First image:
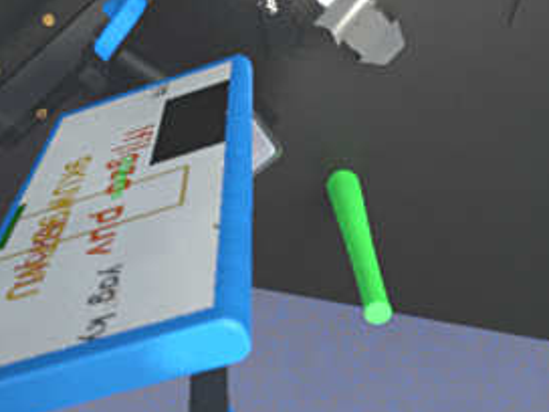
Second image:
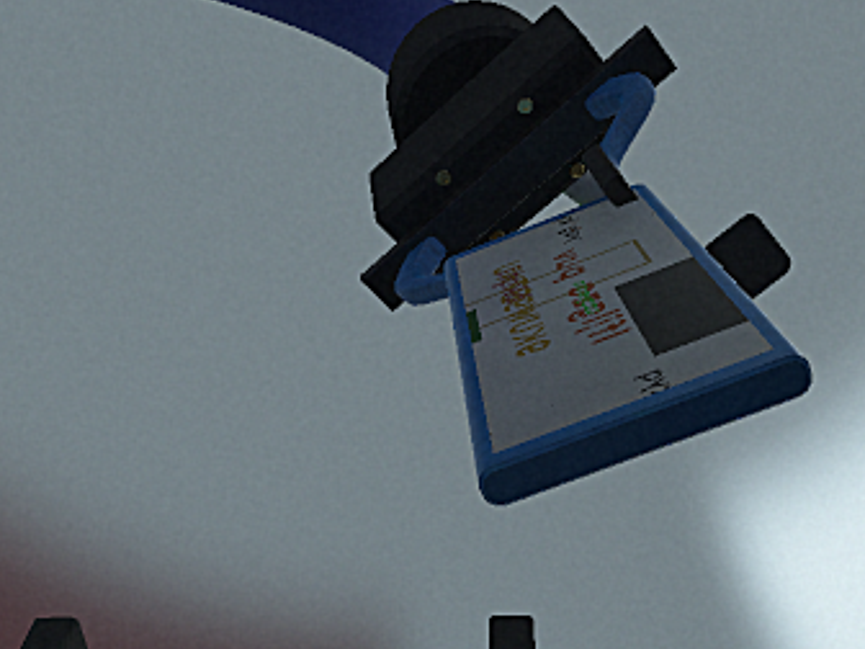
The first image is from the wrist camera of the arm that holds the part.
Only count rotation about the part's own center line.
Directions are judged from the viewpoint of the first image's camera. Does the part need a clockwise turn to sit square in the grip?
Yes
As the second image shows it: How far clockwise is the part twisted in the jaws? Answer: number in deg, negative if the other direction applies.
20
